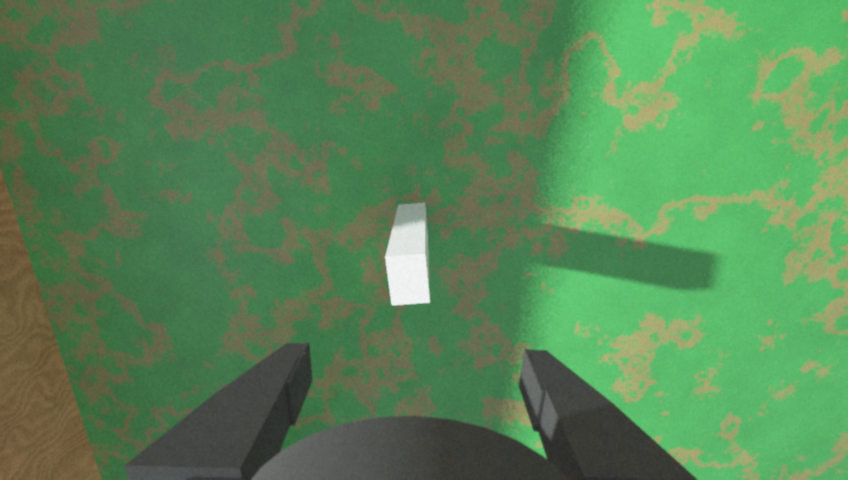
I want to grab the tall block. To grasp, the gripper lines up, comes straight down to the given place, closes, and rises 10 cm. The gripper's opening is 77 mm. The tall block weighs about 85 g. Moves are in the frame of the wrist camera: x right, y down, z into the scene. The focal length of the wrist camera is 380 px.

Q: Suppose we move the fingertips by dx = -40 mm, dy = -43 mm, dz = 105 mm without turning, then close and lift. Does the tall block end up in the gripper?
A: No

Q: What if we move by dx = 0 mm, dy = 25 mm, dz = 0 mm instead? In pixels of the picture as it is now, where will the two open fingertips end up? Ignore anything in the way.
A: (311, 430) and (521, 435)

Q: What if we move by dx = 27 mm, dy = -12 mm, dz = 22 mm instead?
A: (389, 316) and (570, 321)
